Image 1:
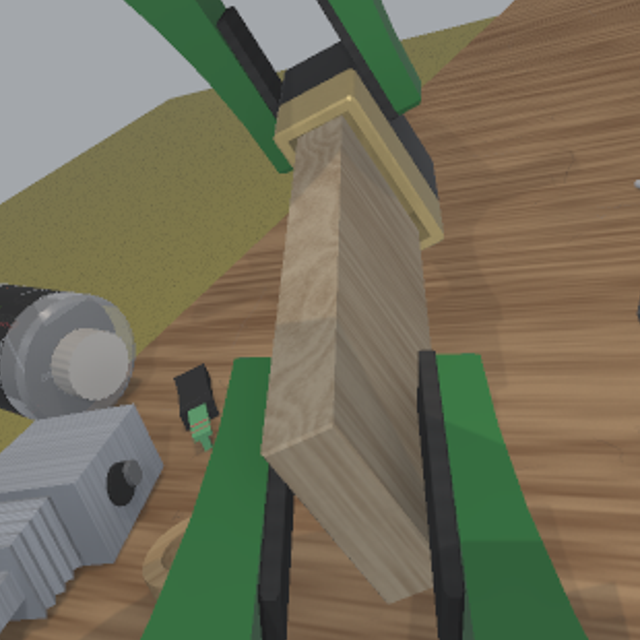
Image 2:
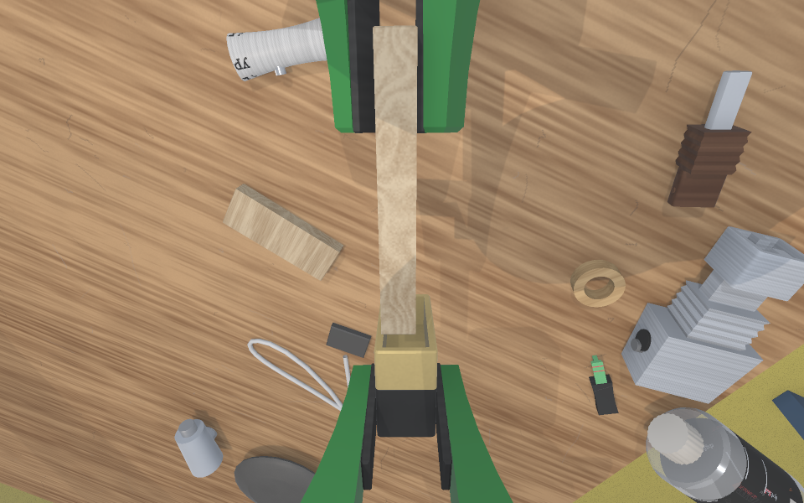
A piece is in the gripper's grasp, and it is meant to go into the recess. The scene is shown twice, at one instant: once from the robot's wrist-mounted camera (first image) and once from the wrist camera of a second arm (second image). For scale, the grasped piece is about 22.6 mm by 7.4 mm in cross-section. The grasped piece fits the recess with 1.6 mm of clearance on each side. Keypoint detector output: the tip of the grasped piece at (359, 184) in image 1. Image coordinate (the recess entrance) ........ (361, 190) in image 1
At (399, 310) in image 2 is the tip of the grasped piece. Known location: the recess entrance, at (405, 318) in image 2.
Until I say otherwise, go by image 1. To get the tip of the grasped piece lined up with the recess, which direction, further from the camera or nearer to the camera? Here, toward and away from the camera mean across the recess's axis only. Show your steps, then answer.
Image 1: leading end at (359, 184), recess at (361, 190)
Image 2: leading end at (399, 310), recess at (405, 318)
Let g be the gap along the axis, d the offset away from image 1's camera, and s the offset to the right in image 1
s ≈ -0.2 mm
In image 1 it looks -0.9 mm out along the axis: 0.52 g + 0.85 d = -0.9
In image 2 it looks 2.0 mm out along the axis: 0.87 g + 0.43 d + 0.24 s = 2.0
Solving: g = 4.1 mm, d = -3.6 mm
Final answer: further

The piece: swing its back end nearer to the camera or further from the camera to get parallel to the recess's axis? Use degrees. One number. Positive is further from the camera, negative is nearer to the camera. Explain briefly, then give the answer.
If it were straight, the piece would be seen about 31° from end-on
It's seen about 31° from end-on
Its back end leans 31 - 31 = 0°
Final answer: 0

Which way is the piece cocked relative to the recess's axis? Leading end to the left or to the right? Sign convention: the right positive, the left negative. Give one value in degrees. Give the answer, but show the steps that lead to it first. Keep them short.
Leading end at (359, 184)
50 mm back along its center line: (361, 447)
If it were straight, that would be at (361, 447)
The difference has a component of 0.4 px to the left
At about 10.13 px/mm, that's 0.4 / 10.13 = 0.0 mm
Its back end leans asin(0.0 / 50) = 0° that way
Final answer: 0

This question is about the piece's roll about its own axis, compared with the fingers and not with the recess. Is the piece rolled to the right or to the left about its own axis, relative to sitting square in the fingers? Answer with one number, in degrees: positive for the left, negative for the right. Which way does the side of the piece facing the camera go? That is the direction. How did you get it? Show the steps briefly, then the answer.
Across its leading end, its midline runs from (337, 195) to (381, 173)
Square in the fingers, that would run from (334, 184) to (384, 183)
So it's rolled about 29° to the left
Final answer: 29

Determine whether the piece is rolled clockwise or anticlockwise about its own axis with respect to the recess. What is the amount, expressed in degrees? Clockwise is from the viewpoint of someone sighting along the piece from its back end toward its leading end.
0°
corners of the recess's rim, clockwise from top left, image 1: (287, 141), (348, 110), (431, 236), (373, 264)
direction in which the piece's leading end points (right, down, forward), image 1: [0.00, -0.42, 0.91]
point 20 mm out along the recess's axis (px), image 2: (405, 244)
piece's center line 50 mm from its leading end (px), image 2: (396, 87)
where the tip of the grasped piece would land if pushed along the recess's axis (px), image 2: (399, 325)
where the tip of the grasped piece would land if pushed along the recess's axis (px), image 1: (359, 170)
